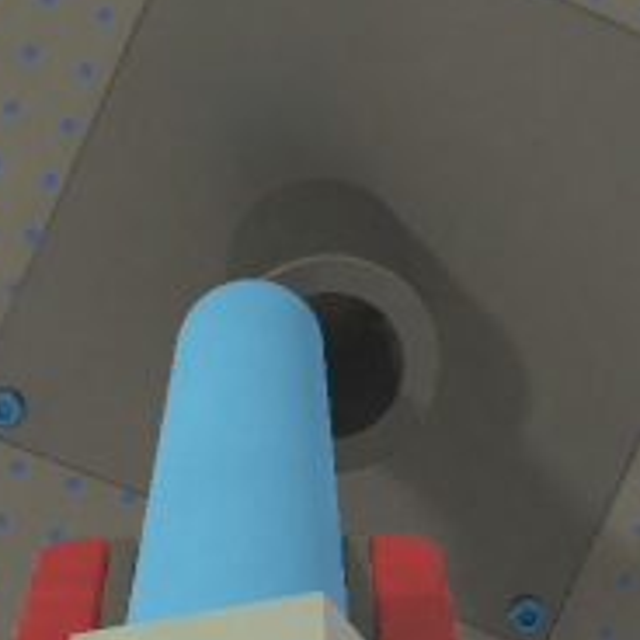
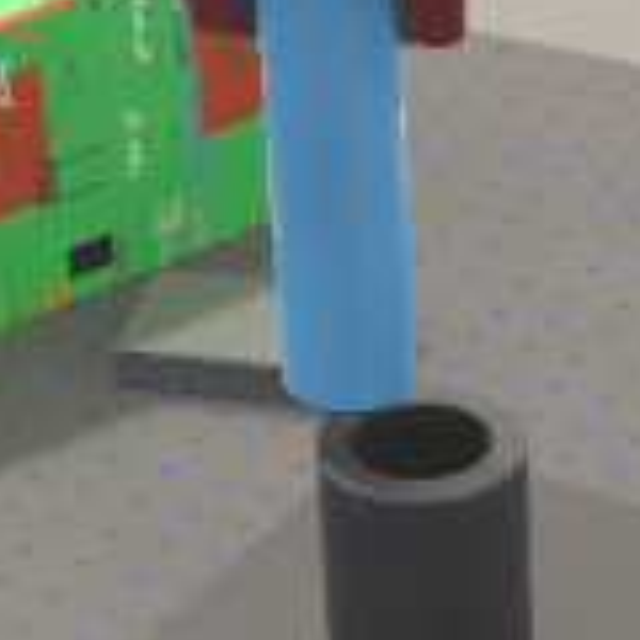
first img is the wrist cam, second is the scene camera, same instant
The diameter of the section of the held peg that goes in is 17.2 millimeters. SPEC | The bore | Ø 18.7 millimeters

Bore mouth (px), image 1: (329, 366)
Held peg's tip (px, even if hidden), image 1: (250, 344)
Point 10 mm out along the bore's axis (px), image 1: (332, 399)
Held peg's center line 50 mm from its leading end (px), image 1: (240, 560)
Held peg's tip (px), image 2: (350, 389)
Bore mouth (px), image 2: (421, 441)
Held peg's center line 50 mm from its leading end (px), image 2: (329, 34)
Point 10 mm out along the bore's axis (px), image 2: (417, 374)
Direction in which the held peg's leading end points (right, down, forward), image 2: [-0.02, 0.73, 0.68]
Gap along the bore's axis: 4.3 mm
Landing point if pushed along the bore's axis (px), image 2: (352, 418)
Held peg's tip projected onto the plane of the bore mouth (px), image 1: (250, 331)
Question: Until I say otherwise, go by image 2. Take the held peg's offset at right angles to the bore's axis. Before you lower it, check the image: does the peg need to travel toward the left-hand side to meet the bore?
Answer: No
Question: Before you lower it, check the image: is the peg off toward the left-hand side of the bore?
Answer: Yes
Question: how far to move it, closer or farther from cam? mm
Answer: closer, 6.1 mm
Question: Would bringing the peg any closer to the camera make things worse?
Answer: No
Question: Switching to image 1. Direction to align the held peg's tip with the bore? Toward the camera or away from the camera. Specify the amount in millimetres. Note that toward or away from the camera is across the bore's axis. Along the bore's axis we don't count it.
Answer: Away, 4.9 mm
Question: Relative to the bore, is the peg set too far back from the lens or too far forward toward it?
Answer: Too far forward toward the lens, 4.9 mm.
